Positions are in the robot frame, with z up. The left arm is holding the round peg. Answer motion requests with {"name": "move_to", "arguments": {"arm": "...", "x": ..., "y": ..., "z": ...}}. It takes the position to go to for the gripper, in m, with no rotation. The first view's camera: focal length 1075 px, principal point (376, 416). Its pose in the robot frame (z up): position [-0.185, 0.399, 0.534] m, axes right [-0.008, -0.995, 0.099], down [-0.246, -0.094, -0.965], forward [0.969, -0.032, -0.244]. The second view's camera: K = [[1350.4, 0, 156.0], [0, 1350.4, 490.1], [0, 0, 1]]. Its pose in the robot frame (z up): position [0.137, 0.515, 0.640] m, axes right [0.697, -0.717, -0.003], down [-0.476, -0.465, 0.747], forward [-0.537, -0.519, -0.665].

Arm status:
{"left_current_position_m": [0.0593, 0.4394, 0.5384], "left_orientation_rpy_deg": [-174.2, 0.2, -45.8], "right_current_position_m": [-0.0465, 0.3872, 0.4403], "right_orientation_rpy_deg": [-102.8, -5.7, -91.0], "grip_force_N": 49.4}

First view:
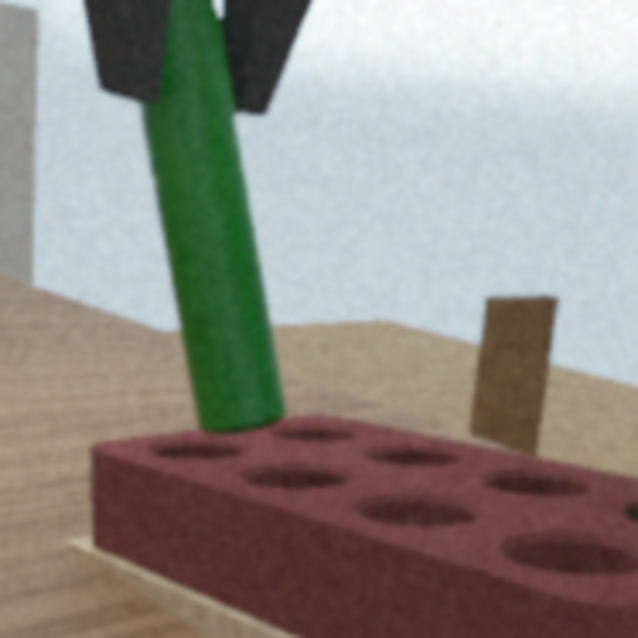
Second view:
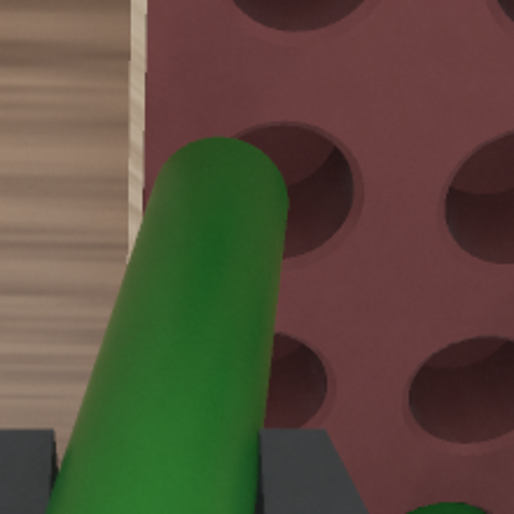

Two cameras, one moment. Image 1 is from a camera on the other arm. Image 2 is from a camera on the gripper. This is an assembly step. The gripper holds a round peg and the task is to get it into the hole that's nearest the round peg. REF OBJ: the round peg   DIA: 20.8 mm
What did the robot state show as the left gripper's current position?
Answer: [0.0593, 0.4394, 0.5384]
